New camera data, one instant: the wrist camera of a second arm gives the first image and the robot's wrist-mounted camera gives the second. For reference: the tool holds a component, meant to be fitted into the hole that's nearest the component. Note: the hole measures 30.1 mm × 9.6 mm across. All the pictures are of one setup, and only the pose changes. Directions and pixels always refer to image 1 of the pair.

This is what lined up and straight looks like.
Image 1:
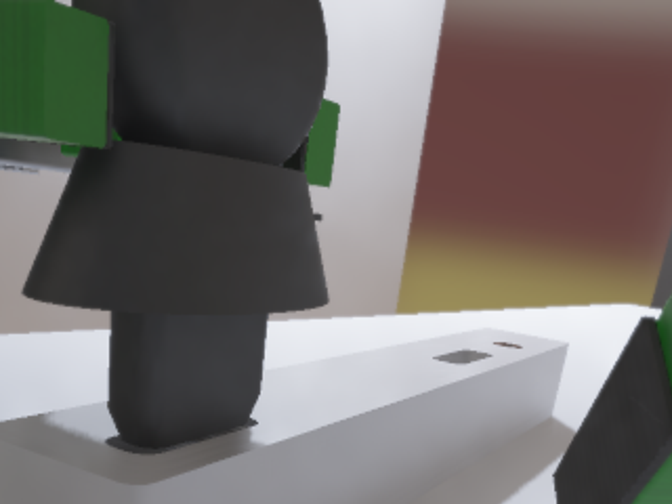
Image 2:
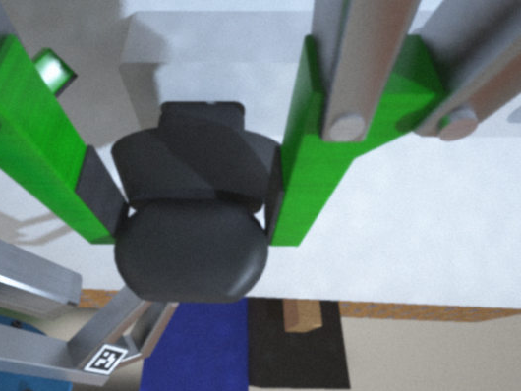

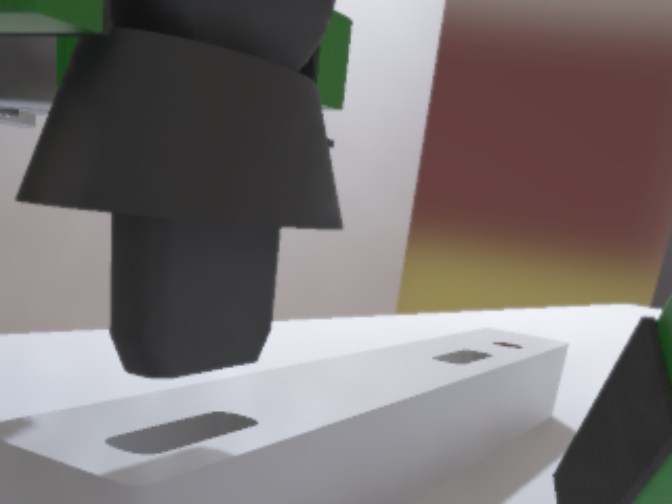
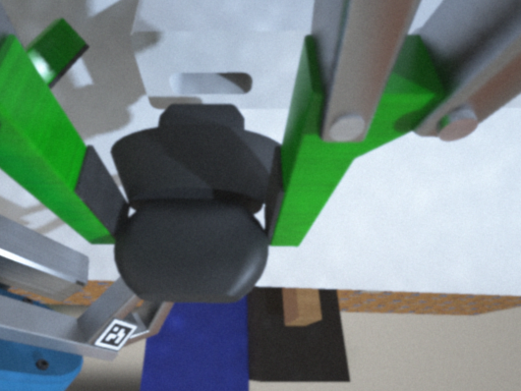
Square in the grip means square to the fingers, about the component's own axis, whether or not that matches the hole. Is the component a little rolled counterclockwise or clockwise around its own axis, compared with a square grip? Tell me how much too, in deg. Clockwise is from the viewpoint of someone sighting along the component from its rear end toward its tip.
0°
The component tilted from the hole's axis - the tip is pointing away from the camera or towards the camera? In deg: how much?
0°
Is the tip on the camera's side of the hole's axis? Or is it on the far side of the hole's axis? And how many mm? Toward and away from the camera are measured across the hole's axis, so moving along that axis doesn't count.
Camera's side, 3.8 mm
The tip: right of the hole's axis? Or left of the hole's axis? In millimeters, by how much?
Right, 0.5 mm
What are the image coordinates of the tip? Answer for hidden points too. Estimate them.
[195, 365]

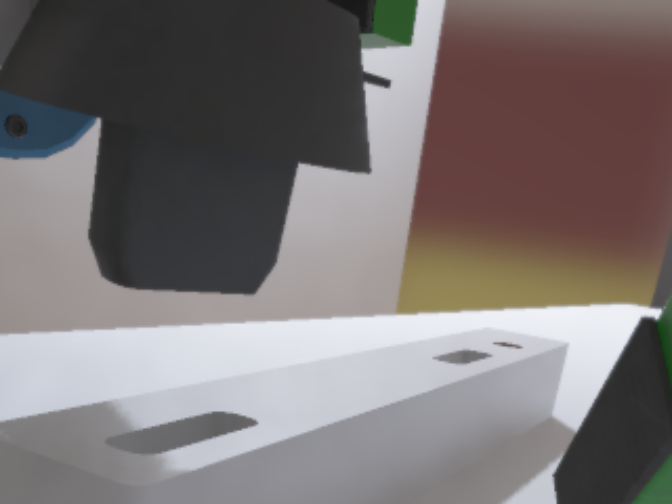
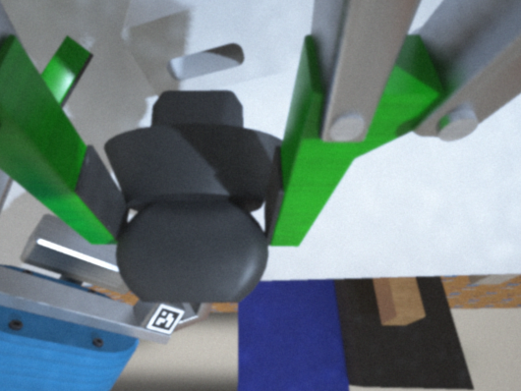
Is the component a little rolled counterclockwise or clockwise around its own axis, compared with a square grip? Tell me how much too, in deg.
0°
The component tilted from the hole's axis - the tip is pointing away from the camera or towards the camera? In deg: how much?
Away, 7°
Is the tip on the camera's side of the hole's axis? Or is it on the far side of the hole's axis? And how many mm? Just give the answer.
Far side, 1.9 mm
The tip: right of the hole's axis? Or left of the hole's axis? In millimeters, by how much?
Left, 2.2 mm
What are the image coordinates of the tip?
[182, 283]

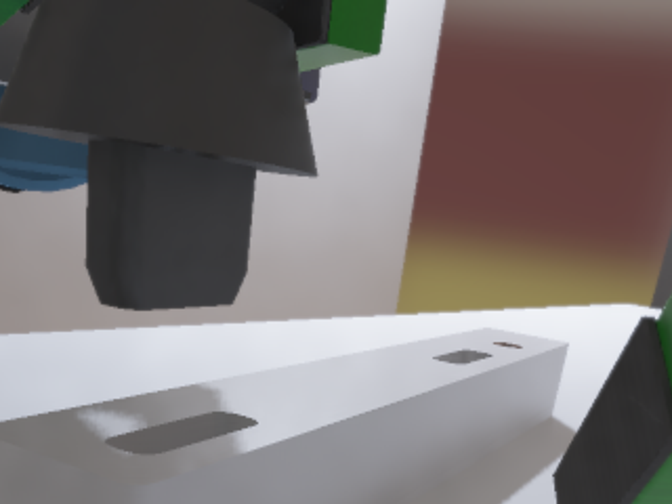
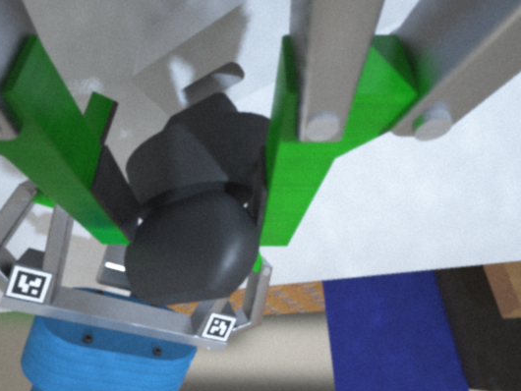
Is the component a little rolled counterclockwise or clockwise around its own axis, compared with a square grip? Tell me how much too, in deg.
Counterclockwise, 32°
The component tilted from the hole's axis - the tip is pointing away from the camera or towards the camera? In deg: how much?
0°
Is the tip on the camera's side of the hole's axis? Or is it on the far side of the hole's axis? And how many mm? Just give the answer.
Far side, 3.3 mm
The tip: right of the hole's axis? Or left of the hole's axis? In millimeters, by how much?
Left, 3.8 mm
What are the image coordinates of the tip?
[170, 303]

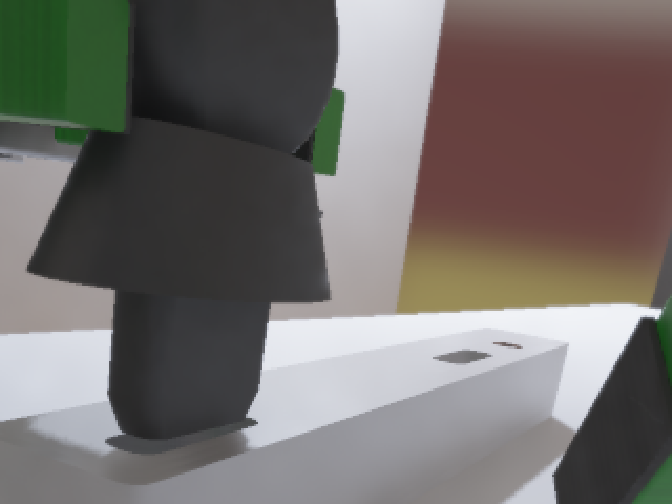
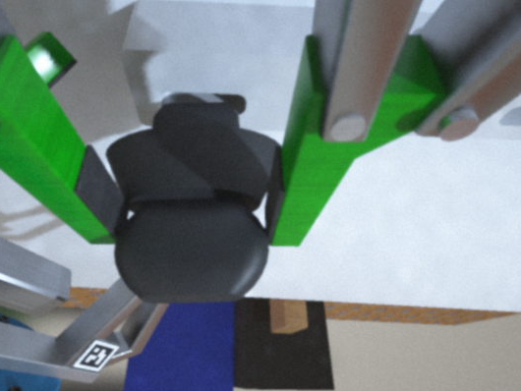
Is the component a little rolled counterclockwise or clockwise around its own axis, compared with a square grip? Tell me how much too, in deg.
0°
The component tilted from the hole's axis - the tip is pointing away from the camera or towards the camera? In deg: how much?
Towards, 1°
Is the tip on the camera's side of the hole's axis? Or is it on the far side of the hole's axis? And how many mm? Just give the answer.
Camera's side, 2.9 mm
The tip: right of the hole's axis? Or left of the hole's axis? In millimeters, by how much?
Left, 0.3 mm
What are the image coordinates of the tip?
[186, 423]
